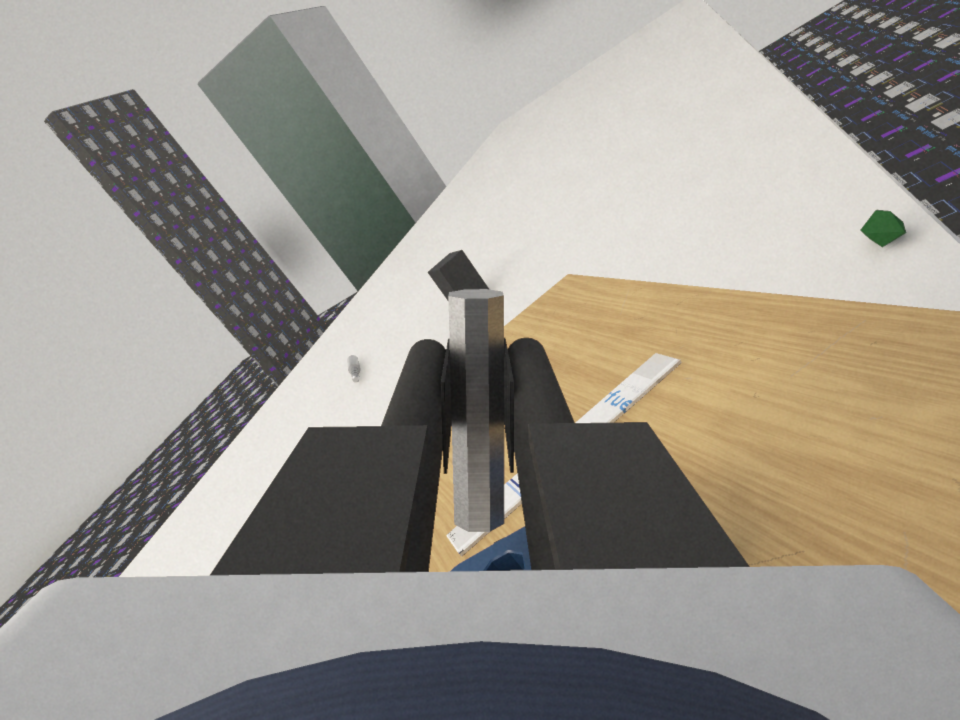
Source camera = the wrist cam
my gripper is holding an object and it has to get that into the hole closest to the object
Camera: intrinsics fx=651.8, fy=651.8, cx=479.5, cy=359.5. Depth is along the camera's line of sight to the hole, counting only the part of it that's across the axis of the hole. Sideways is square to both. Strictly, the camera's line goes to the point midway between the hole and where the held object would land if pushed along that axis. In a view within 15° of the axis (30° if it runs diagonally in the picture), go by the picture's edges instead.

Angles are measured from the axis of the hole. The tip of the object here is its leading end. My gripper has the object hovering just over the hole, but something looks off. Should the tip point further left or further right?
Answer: Further right.

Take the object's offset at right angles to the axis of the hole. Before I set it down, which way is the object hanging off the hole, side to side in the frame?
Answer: Right

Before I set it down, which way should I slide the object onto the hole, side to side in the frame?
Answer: Left

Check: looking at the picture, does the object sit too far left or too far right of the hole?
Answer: Too far right

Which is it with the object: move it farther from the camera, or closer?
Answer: Move it closer to the camera, 5 mm.

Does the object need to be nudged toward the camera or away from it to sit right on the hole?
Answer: Toward it

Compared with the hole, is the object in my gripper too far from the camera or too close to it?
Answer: It's too far from the camera.
